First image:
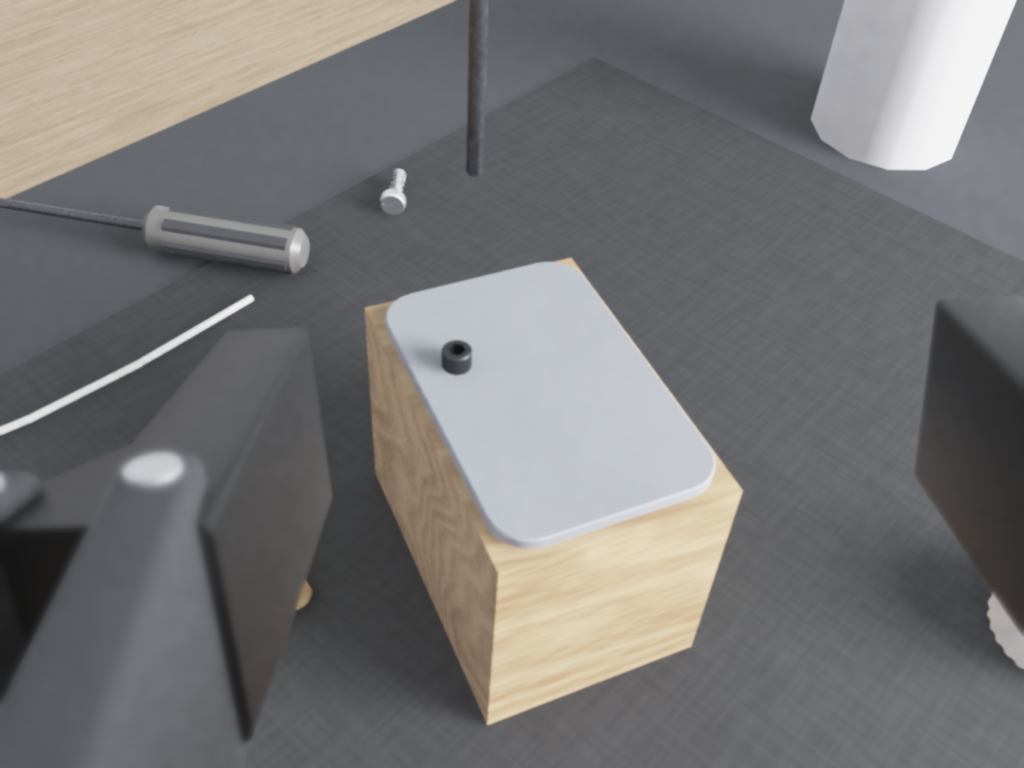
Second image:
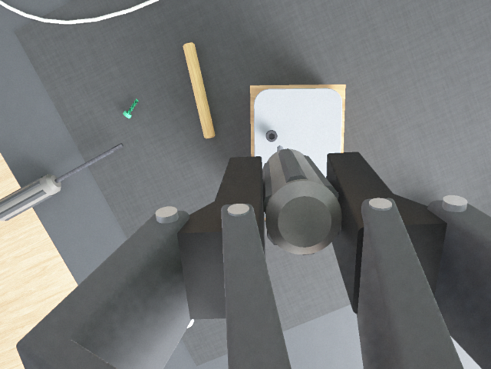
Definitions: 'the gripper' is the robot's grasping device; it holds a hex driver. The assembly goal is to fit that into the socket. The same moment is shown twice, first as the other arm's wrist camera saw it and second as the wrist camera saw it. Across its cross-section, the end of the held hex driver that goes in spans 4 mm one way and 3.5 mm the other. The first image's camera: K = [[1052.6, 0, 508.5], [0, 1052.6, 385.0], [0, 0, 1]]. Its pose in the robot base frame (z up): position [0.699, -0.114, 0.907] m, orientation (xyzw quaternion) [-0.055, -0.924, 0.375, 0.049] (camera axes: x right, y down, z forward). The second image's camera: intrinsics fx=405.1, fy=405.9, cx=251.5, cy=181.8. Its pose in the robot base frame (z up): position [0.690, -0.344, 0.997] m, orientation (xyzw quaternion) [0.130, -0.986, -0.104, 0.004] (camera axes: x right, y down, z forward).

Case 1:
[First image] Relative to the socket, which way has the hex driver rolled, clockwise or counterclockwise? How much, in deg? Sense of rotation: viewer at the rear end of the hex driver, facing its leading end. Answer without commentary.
2° counterclockwise
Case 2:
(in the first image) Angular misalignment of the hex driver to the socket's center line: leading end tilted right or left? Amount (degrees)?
0°
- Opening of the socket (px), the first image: (456, 349)
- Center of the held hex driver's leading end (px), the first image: (474, 173)
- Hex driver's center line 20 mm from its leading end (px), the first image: (476, 96)
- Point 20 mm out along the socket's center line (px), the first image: (458, 293)
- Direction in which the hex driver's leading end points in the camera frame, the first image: [-0.04, 0.70, 0.71]
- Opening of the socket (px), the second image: (271, 136)
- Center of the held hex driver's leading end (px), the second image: (279, 148)
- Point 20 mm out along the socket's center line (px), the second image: (272, 139)
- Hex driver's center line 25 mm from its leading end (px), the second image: (281, 154)
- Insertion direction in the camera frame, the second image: [0.02, -0.21, 0.98]
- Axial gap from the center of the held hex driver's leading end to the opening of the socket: 57.1 mm
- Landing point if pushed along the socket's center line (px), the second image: (276, 138)
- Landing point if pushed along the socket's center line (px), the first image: (469, 350)
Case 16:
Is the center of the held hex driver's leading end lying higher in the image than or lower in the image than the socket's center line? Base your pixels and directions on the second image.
Lower
